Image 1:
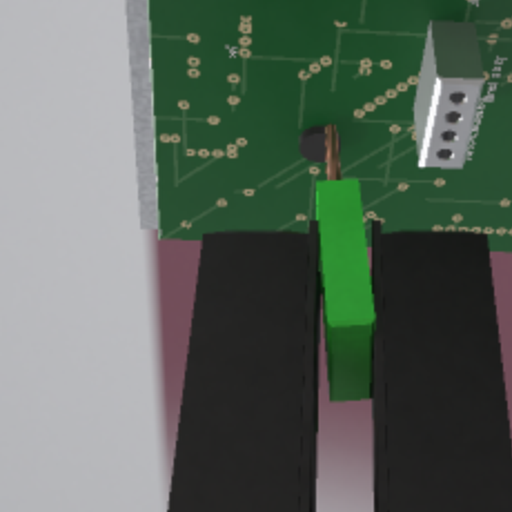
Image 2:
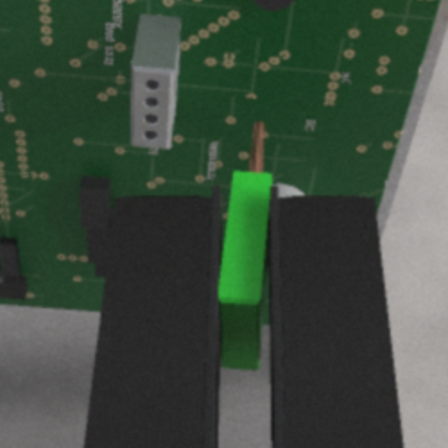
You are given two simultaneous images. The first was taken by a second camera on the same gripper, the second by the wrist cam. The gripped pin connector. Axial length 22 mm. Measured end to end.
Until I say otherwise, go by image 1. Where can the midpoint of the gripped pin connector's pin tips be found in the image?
[331, 157]

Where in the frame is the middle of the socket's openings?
[450, 127]

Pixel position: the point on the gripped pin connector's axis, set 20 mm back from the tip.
[349, 342]

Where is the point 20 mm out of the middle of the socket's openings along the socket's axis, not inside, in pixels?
[474, 299]

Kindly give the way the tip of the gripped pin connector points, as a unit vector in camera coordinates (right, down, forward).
[-0.08, -0.70, 0.71]

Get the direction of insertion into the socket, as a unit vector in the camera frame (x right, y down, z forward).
[-0.03, -0.70, 0.71]

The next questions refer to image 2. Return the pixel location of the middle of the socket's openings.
[151, 111]

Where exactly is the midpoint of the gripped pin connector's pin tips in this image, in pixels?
[258, 150]

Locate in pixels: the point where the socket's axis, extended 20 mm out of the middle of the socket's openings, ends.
[129, 268]

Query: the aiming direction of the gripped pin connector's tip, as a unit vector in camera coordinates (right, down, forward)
[0.08, -0.69, 0.72]

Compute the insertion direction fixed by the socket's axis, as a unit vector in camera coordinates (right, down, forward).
[0.03, -0.70, 0.72]

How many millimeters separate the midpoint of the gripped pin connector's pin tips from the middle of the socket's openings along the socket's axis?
4.4 mm

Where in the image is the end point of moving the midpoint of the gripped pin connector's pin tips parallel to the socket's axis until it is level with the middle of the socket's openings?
[259, 119]

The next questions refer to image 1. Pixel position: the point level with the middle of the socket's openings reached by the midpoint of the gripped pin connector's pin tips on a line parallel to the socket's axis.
[330, 123]

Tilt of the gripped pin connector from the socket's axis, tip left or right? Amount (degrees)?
Left, 3 deg

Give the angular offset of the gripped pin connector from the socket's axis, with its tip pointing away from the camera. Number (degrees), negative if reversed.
0

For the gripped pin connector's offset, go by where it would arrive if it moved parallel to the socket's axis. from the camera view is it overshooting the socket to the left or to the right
to the left

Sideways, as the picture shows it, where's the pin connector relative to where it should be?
Too far left

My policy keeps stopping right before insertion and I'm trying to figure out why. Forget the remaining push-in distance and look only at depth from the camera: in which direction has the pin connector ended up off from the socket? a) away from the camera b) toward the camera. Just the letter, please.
b

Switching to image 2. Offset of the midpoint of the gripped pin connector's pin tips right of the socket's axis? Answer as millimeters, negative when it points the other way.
11.5

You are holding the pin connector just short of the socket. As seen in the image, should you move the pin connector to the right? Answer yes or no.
No
